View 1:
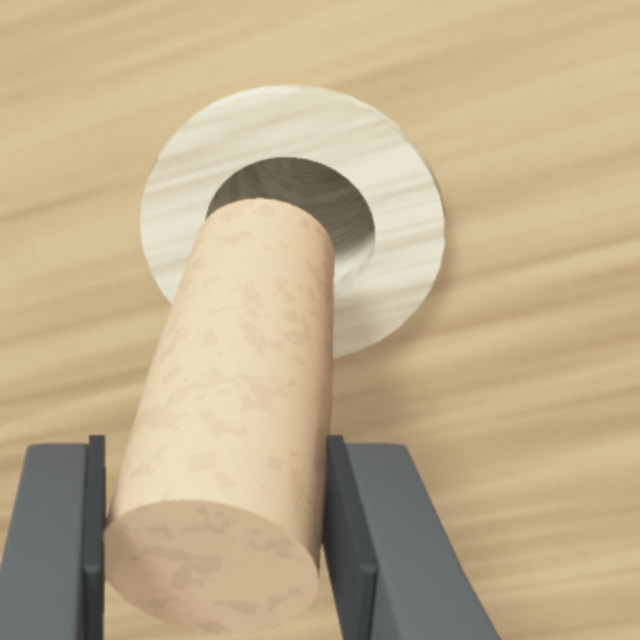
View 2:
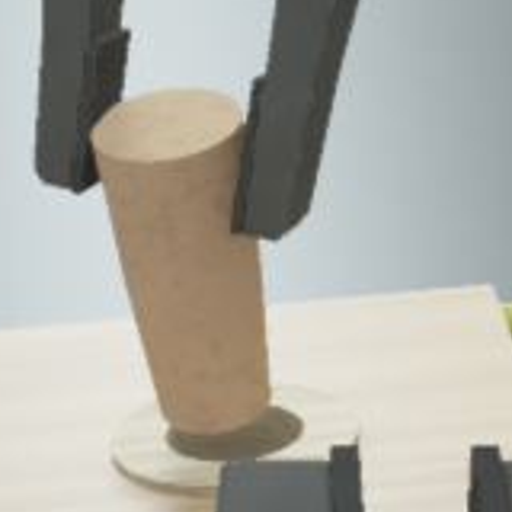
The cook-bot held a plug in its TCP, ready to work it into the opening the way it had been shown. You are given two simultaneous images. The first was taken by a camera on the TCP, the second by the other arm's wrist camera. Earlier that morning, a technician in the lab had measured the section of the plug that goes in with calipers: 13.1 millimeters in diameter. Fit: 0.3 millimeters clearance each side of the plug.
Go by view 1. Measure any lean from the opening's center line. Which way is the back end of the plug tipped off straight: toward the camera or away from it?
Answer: The back end is tipped away from the camera.
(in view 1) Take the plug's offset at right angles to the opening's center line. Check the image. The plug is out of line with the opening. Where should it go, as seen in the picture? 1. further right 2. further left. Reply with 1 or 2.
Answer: 1
